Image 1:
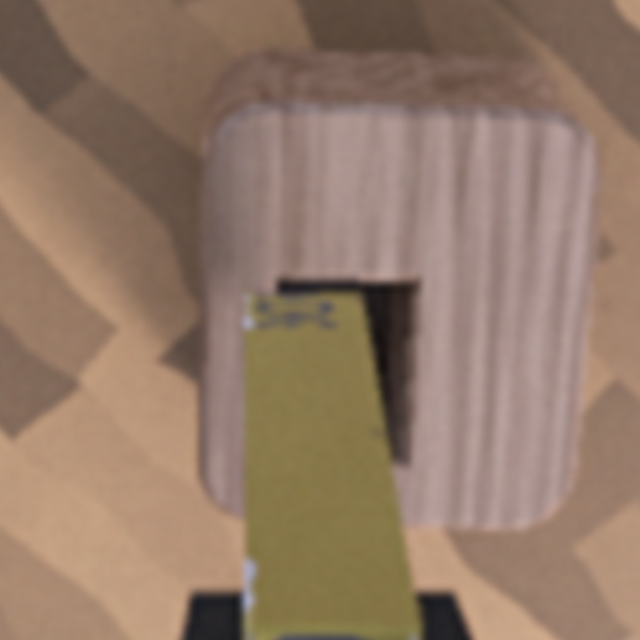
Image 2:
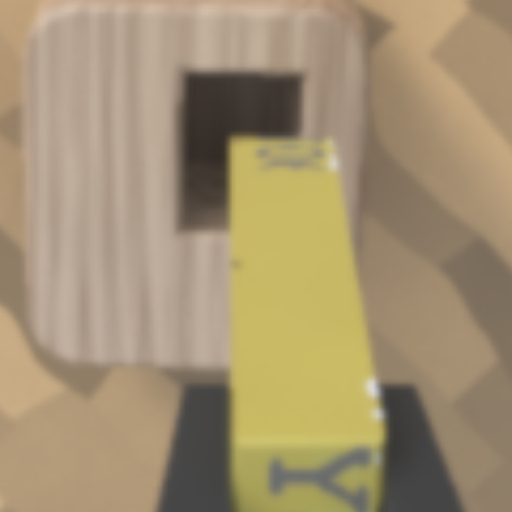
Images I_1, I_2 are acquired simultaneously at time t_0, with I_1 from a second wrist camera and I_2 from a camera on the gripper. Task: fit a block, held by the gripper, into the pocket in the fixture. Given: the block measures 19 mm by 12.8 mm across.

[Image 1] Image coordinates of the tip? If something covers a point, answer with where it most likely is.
(301, 374)
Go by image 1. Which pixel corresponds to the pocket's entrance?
(340, 372)
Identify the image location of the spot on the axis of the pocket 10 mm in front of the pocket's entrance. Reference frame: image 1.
(344, 400)
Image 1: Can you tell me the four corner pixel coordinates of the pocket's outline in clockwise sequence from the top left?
(276, 279), (413, 282), (403, 462), (270, 459)
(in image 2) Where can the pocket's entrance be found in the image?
(241, 156)
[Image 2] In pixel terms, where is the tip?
(280, 210)
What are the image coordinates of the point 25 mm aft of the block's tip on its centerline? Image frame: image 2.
(286, 278)
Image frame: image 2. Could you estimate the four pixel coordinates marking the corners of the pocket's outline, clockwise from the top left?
(182, 73), (304, 76), (297, 236), (180, 233)
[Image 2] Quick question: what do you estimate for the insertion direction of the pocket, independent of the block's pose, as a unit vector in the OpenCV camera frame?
[0.00, -0.40, 0.91]
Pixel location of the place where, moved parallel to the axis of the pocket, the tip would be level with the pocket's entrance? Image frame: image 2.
(278, 182)
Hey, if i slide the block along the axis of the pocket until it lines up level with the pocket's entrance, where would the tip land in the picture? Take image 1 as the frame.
(298, 343)
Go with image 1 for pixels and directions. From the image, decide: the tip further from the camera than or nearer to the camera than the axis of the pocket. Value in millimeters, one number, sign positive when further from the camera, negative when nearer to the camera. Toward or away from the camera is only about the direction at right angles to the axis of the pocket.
-4
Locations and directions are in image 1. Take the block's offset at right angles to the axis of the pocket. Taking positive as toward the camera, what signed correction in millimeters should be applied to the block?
-4 mm
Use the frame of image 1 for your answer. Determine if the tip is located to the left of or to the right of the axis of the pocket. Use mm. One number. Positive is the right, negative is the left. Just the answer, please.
-4
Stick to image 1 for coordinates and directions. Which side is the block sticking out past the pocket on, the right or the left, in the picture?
left
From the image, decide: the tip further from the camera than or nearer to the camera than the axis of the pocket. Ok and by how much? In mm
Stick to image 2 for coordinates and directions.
4 mm further
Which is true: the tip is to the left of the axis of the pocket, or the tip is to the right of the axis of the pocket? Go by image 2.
right
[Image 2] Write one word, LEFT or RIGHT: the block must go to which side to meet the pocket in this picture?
LEFT
